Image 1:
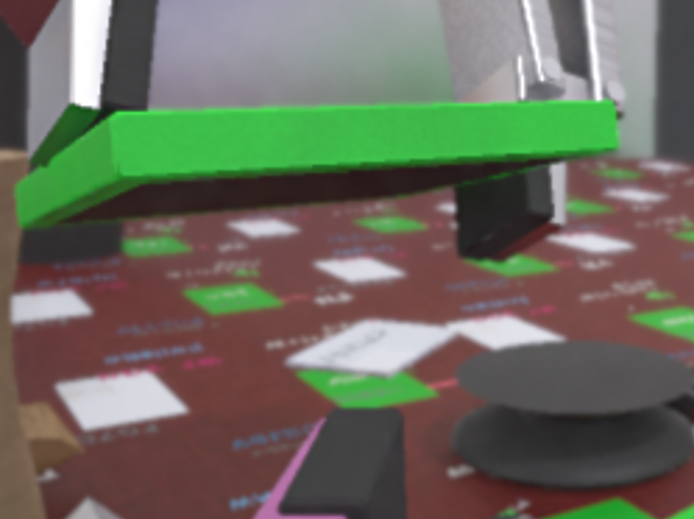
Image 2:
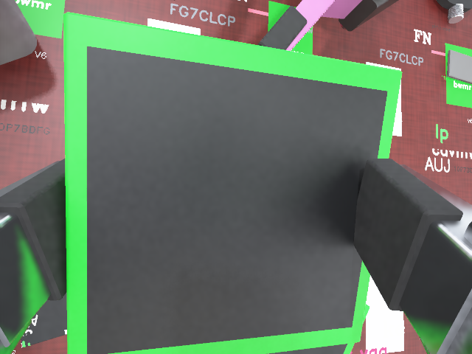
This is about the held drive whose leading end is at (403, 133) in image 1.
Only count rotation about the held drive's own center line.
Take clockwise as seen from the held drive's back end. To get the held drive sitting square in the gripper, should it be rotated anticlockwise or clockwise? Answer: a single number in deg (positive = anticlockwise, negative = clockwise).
+15.9

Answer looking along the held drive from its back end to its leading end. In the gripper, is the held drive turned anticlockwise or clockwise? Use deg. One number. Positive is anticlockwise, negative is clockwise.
-15.9

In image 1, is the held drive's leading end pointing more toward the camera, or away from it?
toward

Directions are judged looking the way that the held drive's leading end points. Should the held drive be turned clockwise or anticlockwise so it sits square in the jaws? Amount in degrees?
15.9° anticlockwise
